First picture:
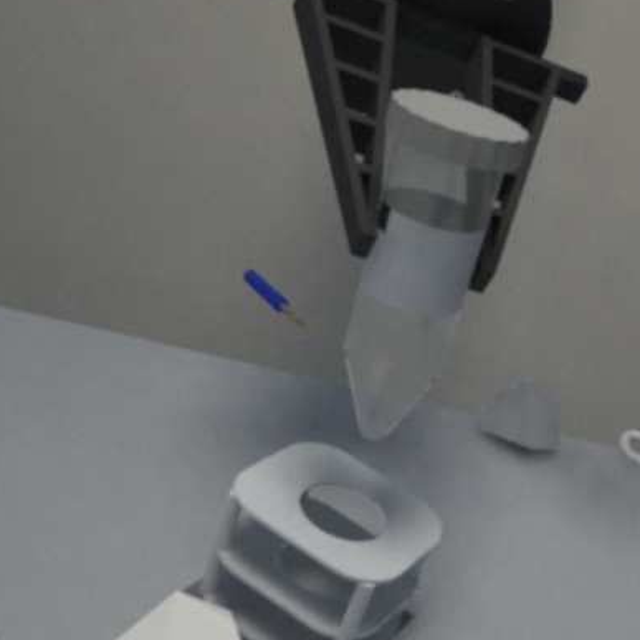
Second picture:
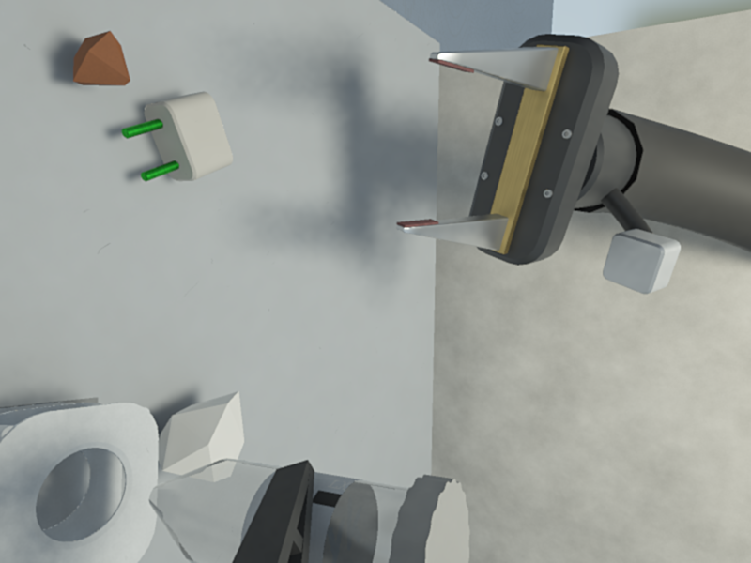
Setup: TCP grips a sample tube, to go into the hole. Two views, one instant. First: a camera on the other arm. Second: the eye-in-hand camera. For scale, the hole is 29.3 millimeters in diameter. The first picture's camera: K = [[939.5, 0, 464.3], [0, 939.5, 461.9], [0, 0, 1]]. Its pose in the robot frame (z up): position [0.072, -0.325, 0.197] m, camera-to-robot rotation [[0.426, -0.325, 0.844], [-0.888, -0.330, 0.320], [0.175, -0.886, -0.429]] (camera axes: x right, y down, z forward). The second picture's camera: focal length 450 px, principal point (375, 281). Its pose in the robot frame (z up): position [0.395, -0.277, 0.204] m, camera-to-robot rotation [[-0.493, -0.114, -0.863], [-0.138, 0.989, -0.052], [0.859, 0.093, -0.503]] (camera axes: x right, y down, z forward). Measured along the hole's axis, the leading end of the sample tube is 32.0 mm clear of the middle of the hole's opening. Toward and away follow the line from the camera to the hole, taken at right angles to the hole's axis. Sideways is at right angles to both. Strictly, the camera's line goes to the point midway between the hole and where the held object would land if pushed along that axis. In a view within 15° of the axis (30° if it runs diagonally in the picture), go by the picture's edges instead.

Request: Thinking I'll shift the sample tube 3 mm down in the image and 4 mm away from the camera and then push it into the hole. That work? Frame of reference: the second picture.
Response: No. That move goes the wrong way. Swing the sample tube's rear end 2 deg up in the image and 4 deg towards the camera, pivoting on its tip. Move the sample tube 3 mm down in the image and 4 mm towards the camera. Then push it straight in.

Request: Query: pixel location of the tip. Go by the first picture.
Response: (372, 434)

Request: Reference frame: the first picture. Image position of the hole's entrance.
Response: (345, 509)

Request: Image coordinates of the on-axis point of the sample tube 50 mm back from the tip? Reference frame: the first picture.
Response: (415, 280)

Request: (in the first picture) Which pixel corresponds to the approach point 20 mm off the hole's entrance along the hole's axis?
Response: (364, 459)

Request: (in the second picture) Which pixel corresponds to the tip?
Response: (158, 495)

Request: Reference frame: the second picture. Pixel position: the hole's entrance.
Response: (86, 493)

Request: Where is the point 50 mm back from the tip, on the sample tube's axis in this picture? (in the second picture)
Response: (287, 525)

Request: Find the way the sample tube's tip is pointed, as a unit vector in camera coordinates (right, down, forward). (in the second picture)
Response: [-0.90, 0.05, 0.44]

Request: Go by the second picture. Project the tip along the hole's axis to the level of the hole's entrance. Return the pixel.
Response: (100, 485)

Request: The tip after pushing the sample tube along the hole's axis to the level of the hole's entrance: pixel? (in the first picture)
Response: (340, 516)

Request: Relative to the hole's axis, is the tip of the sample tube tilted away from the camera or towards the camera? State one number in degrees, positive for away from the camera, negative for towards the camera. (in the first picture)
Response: 2
